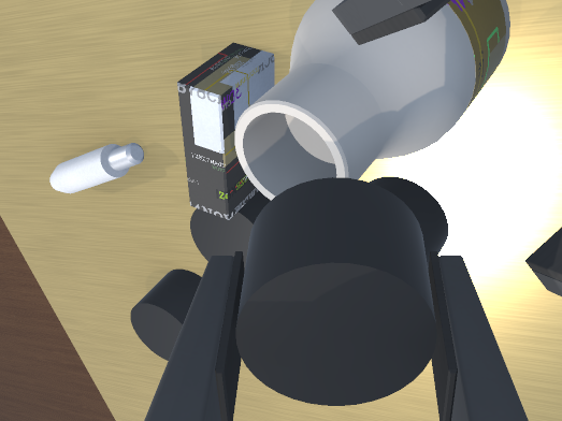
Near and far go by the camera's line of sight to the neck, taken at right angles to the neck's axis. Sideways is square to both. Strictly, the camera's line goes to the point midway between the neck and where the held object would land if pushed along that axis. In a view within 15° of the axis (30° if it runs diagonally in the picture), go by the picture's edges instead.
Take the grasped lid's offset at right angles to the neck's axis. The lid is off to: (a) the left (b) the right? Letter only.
b
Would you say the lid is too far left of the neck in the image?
No
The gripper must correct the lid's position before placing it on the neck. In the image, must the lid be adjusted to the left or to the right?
To the left
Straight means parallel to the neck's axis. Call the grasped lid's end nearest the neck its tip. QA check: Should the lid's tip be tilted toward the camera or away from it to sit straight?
The tip should be tilted 17° toward the camera.
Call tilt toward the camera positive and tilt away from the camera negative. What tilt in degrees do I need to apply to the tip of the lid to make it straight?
+17°
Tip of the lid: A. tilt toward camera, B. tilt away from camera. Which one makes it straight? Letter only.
A
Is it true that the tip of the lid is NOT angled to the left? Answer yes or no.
no
